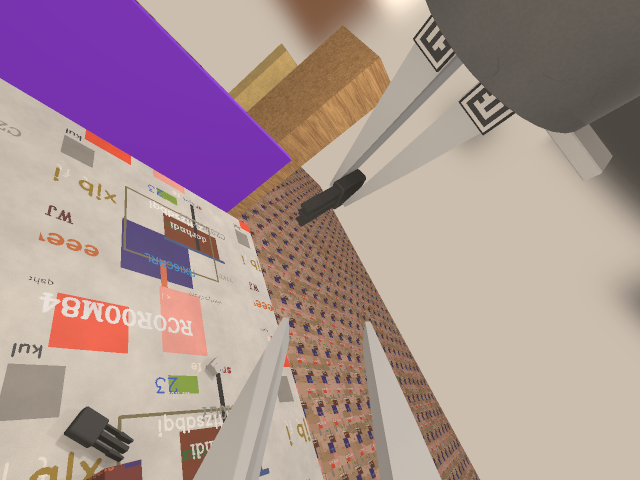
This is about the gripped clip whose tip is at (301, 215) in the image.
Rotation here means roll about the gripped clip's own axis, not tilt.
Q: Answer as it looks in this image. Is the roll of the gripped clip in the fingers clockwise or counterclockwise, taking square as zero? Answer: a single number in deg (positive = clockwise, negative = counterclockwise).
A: -12.8

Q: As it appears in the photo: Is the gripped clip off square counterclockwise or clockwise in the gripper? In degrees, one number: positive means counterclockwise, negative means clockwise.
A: 12.8
